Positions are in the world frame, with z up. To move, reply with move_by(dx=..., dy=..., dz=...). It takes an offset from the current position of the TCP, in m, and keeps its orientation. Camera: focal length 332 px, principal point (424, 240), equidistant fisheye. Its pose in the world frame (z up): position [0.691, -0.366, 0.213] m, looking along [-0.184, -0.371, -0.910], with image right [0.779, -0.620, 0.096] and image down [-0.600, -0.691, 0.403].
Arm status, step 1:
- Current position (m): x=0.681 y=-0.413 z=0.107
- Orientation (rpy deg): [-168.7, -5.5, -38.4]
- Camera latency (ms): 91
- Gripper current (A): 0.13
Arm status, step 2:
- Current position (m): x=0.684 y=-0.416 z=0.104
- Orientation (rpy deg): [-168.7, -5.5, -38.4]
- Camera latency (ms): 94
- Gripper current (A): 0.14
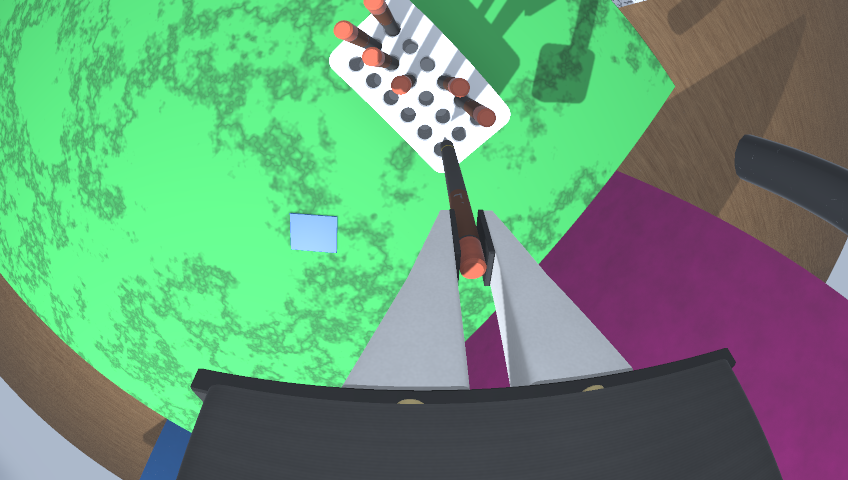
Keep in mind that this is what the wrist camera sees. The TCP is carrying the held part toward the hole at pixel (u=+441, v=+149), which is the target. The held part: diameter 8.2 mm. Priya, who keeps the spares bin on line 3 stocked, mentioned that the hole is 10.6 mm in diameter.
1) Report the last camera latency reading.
94 ms
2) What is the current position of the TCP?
x=0.684 y=-0.416 z=0.104
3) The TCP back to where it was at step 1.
move_by(dx=-0.003, dy=0.003, dz=0.003)
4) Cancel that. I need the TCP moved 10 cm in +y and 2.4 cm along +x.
move_by(dx=0.024, dy=0.100, dz=0.000)
